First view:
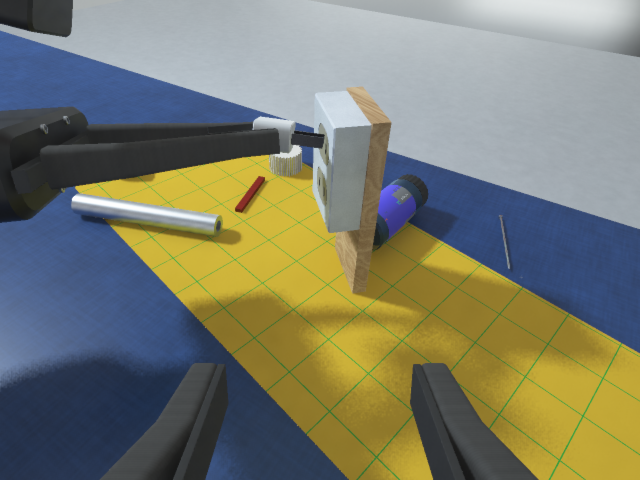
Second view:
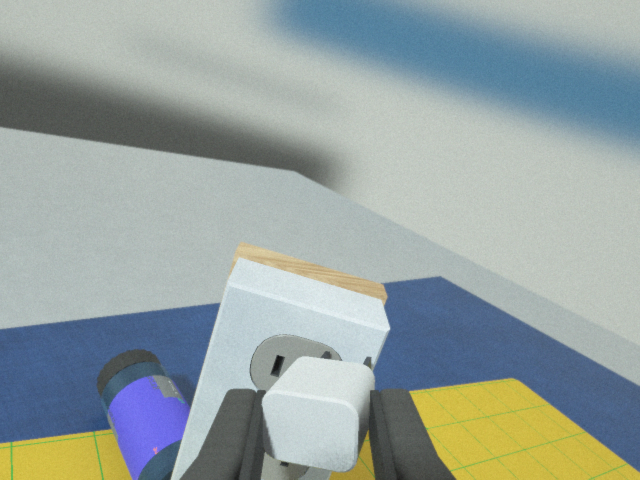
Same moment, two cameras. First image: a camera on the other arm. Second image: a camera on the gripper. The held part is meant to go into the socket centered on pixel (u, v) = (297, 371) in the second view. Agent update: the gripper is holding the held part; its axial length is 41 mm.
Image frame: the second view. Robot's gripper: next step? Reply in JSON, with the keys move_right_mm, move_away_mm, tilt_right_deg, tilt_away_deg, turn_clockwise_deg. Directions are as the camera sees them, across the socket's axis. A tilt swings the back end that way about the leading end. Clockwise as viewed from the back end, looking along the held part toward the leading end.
{"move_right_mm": -15.7, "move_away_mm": 4.7, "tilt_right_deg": 16, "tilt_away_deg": 10, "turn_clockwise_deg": 18}
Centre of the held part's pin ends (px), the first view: (323, 141)
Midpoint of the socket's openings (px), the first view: (323, 144)
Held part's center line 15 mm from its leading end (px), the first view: (298, 138)
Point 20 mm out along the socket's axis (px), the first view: (292, 147)
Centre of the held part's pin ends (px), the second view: (348, 363)
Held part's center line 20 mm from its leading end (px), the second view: (331, 391)
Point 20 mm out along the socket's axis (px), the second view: (294, 412)
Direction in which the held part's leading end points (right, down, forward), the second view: [0.28, -0.12, 0.95]
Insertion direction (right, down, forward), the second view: [0.00, -0.30, 0.96]
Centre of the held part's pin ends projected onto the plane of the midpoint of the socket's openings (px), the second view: (347, 357)
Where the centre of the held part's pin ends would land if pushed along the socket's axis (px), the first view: (329, 141)
